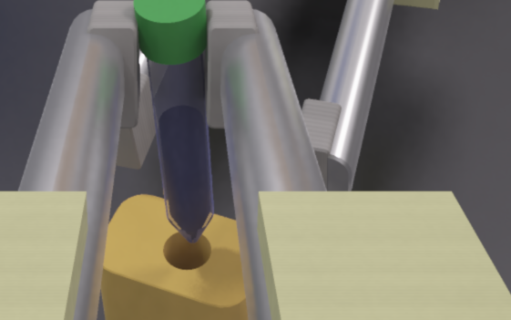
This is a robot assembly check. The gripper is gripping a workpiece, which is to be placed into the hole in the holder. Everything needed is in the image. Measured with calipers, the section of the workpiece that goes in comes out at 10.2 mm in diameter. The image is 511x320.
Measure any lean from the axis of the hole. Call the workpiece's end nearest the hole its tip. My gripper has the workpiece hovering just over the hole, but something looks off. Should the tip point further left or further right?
Further left.

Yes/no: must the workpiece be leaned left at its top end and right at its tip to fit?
no

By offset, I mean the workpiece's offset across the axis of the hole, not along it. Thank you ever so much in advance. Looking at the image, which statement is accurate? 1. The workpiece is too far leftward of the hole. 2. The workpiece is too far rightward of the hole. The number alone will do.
2

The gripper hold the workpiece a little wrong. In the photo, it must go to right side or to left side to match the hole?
Left side

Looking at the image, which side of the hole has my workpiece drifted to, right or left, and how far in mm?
Right, 1.3 mm

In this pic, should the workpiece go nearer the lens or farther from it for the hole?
Farther

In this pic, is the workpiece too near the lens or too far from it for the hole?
Too near
